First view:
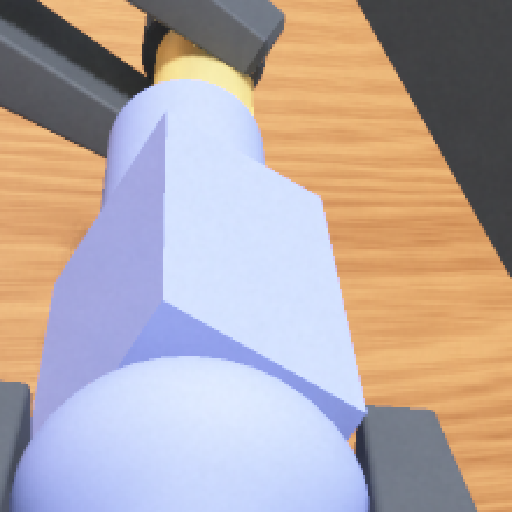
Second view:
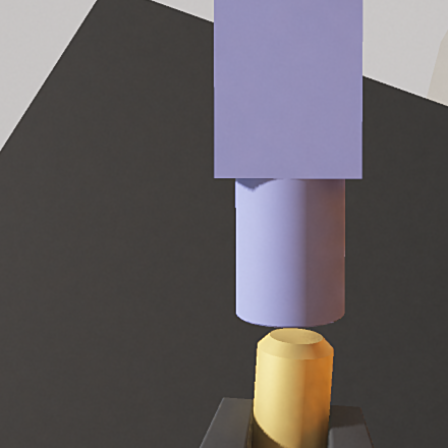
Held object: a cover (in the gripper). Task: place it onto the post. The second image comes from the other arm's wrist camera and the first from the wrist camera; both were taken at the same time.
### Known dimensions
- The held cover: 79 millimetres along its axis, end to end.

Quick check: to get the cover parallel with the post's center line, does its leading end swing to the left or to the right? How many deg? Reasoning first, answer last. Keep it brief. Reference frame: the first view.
Leading end at [185, 151]
50 mm back along its center line: [187, 376]
If it were straight, that would be at [171, 403]
The difference has a component of 14.8 px to the right
At about 11.35 px/mm, that's 14.8 / 11.35 = 1.3 mm
Its rear end leans asin(1.3 / 50) = 1° that way, so its leading end points to the left
Final answer: Right, 1°
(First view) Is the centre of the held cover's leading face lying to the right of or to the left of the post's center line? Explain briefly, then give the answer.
Leading end at [185, 151], post at [200, 152]
Gap along the axis ≈ 4.7 mm
Pushed straight on, it lands at [186, 134]
Its miss has a component of 15.1 px to the left
Scale that way ≈ 8.14 px/mm
Offset = 15.1 / 8.14 = 1.9 mm
Final answer: Left
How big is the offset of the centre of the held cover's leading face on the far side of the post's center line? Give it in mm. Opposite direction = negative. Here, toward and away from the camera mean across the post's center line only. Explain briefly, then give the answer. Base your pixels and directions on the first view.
The first view: leading end at [185, 151], post at [200, 152]
The second view: leading end at [290, 313], post at [296, 335]
Let g be the gap along the axis, d the offset away from the first view's camera, and s the offset to the right in the first view
s ≈ -1.8 mm
In the first view it looks -0.1 mm out along the axis: 0.44 g + 0.9 d + 0.01 s = -0.1
In the second view it looks 3.7 mm out along the axis: 0.96 g + 0.13 d + 0.25 s = 3.7
Solving: g = 4.6 mm, d = -2.4 mm
Final answer: -2.4
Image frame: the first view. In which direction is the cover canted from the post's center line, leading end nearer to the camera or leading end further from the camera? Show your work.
If it were straight, the cover would be seen about 26° from end-on
It's seen about 23° from end-on
Its rear end leans 26 - 23 = 3° nearer to the camera, so its leading end points further from the camera
Final answer: Further
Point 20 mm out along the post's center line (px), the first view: [197, 233]
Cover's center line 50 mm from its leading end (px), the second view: [290, 20]
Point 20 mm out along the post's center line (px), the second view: [303, 223]
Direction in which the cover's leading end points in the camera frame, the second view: [0.00, 1.00, 0.05]
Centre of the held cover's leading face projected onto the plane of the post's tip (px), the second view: [288, 339]
